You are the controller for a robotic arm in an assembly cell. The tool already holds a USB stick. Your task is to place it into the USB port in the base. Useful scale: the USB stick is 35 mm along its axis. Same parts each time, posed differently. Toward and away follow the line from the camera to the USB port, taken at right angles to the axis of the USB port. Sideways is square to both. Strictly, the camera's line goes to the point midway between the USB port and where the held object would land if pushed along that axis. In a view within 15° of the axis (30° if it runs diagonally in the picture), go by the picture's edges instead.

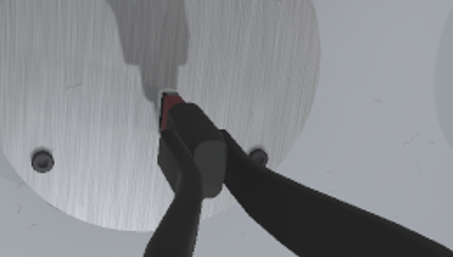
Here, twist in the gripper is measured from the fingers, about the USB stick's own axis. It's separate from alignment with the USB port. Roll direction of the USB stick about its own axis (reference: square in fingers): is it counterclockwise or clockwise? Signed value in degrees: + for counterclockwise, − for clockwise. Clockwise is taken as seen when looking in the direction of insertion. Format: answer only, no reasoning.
0

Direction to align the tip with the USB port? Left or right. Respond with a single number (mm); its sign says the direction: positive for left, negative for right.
0

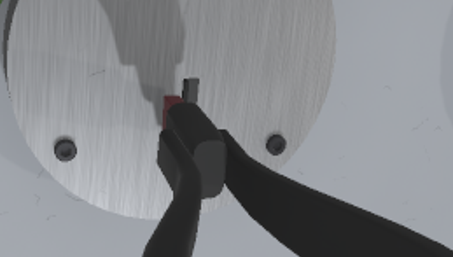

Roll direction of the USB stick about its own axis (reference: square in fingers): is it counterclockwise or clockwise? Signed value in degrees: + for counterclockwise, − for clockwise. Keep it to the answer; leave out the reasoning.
2

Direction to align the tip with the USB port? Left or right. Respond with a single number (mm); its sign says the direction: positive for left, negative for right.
-6

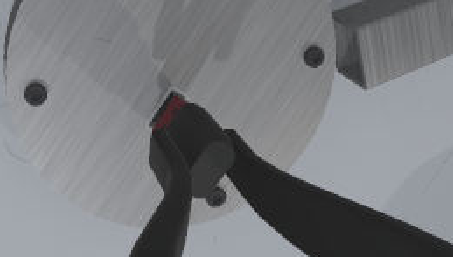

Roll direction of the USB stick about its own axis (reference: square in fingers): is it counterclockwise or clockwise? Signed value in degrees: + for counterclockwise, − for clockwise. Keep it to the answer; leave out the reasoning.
-30

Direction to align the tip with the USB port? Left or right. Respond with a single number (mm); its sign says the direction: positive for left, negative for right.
0

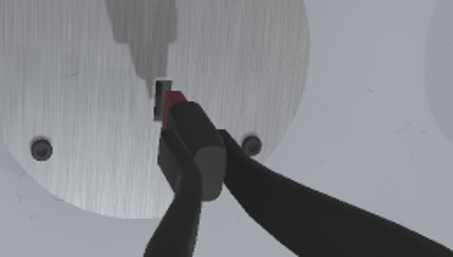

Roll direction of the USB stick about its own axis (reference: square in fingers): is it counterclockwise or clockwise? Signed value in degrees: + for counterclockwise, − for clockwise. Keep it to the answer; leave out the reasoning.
0

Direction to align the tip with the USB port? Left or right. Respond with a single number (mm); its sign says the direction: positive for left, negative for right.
0

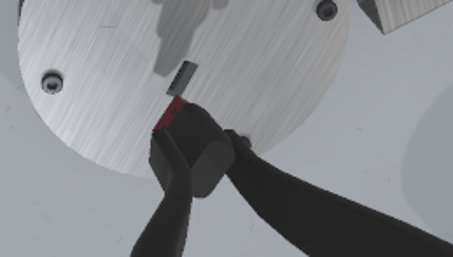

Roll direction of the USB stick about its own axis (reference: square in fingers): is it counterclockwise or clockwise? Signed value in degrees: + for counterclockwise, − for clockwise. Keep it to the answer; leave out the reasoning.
-29

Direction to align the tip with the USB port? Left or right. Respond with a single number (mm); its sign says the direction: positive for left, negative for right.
-6

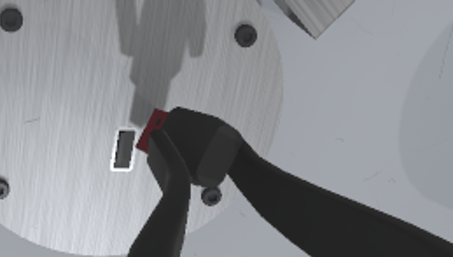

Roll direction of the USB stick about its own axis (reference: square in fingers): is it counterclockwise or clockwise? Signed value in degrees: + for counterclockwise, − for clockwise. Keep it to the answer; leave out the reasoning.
-29

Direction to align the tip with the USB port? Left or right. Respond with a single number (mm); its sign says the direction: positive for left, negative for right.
9

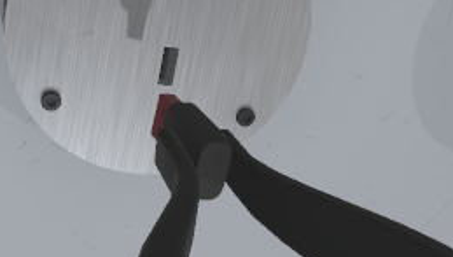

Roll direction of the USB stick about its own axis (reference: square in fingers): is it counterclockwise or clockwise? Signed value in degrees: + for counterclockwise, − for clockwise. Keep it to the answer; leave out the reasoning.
-7

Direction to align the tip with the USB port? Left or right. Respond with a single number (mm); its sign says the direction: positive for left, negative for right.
-7

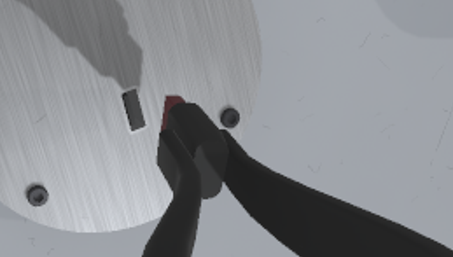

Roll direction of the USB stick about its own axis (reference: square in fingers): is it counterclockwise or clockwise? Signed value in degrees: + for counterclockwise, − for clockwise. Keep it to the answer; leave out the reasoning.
-3

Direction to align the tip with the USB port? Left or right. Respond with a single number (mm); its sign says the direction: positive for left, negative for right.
6
